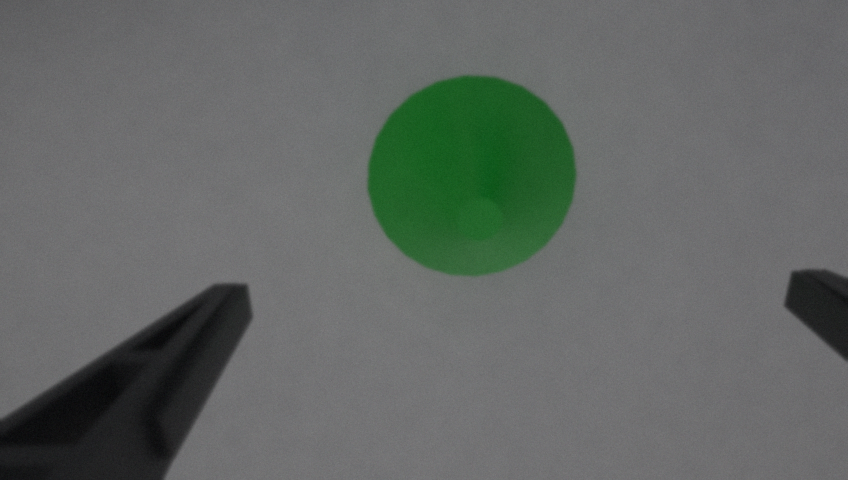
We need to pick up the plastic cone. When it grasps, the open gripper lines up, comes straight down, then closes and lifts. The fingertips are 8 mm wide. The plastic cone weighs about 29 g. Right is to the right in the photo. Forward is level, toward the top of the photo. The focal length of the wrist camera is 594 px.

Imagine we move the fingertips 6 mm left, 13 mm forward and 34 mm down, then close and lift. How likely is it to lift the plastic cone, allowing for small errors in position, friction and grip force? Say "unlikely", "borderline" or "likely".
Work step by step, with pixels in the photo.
Open fingertips: (259, 189) and (696, 177)
Their height above the table: 19 mm
Way in: clear.
The fingers overlap it by 11 mm from their tips.
They meet a corner or a slope.
That's too steep for friction to hold.
Answer: unlikely

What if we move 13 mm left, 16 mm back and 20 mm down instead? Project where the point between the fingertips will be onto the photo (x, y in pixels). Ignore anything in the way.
(448, 315)

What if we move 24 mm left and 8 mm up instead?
(393, 313)
